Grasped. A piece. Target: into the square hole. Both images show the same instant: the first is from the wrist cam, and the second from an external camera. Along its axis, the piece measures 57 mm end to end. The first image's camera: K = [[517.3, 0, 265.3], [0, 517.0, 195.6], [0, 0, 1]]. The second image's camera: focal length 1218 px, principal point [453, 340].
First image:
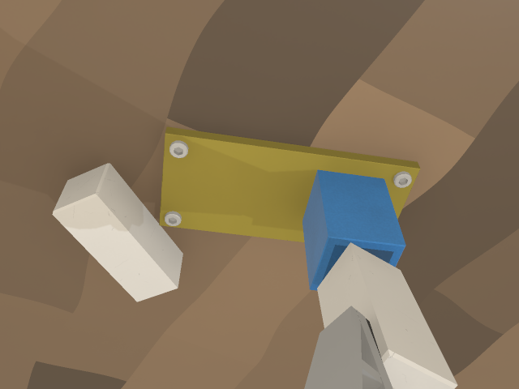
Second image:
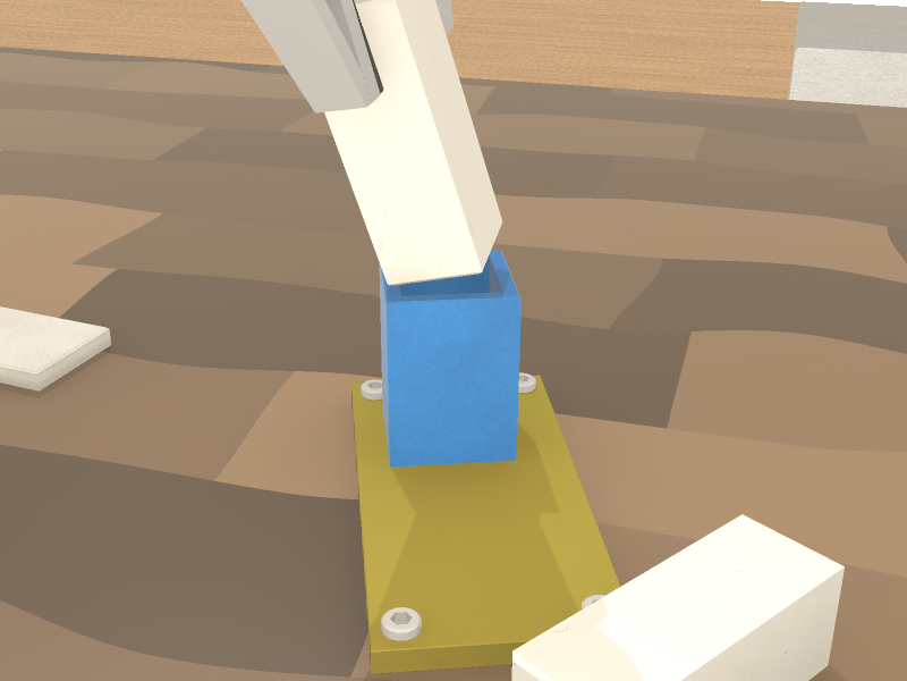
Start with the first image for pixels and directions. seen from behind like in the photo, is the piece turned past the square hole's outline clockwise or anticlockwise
clockwise

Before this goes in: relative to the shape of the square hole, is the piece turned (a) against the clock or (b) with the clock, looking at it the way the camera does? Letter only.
b

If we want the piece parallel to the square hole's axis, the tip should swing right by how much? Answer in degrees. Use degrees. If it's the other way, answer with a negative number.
4

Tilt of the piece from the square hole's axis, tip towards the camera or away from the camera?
away

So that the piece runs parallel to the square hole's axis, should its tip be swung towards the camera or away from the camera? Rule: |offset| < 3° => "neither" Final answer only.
towards

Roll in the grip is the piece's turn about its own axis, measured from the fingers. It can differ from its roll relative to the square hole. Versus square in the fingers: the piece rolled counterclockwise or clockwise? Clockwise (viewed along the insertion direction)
counterclockwise

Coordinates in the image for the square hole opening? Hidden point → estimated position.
[356, 269]

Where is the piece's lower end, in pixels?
[358, 278]

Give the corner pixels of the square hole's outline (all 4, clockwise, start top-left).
[335, 244], [394, 251], [375, 291], [320, 285]

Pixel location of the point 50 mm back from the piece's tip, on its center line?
[392, 380]

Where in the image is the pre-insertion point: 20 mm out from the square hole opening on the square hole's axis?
[365, 315]

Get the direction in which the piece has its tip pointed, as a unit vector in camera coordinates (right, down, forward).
[0.00, -0.36, 0.93]

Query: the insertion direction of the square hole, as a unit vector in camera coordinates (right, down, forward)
[-0.02, -0.63, 0.78]

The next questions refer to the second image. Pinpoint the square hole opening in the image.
[447, 274]

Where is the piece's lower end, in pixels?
[447, 256]

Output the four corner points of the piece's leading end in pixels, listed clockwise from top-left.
[417, 240], [499, 227], [480, 273], [393, 285]

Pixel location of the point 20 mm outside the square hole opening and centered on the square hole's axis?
[447, 181]

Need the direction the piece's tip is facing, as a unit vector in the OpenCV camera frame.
[0.28, 0.82, 0.49]

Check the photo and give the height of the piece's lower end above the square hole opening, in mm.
4.1 mm

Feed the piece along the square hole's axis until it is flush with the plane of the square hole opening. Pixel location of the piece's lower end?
[447, 274]

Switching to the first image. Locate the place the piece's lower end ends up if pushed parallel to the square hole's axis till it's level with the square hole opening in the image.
[356, 269]

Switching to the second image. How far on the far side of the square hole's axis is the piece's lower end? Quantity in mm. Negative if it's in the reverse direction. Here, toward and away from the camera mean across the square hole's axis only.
0.0
